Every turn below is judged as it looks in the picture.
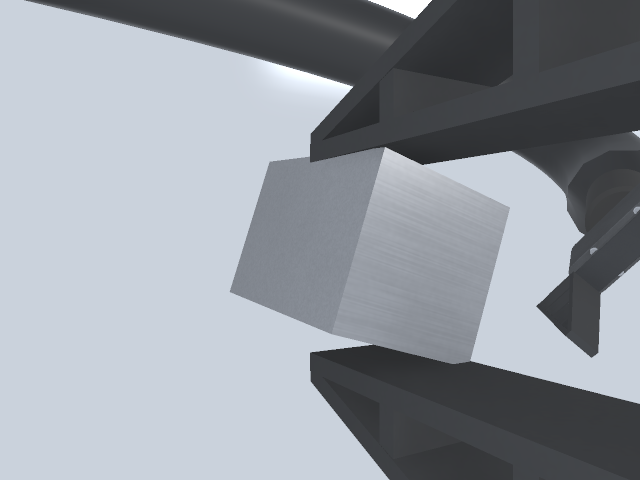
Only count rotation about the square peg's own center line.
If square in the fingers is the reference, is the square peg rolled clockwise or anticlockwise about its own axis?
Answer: clockwise
